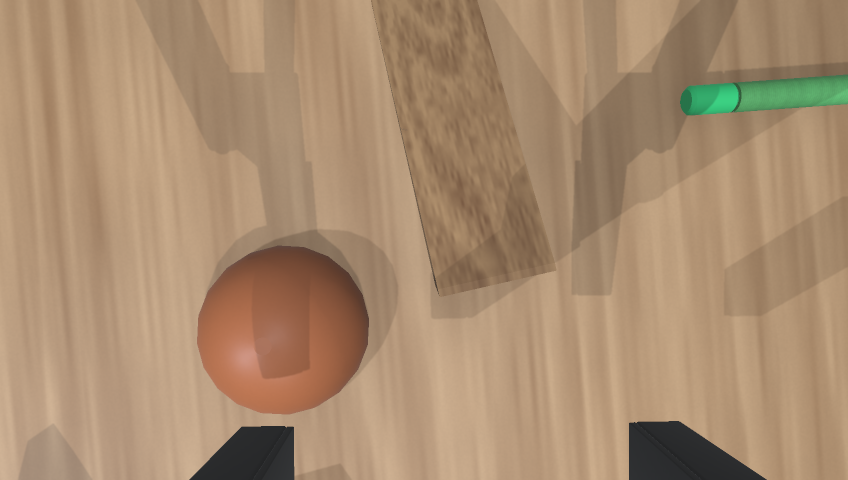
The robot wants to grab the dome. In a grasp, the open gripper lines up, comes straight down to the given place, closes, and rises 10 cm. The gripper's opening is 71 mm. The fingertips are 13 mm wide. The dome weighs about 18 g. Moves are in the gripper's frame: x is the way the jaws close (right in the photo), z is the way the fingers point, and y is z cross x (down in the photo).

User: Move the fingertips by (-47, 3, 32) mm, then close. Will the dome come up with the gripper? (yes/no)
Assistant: no

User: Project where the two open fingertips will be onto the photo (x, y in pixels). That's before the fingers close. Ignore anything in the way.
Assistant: (150, 419) and (411, 416)

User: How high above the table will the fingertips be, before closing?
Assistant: 13 mm

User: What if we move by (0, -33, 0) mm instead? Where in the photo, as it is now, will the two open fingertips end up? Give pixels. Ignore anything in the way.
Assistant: (292, 300) and (628, 298)

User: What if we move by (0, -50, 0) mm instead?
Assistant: (292, 221) and (629, 219)
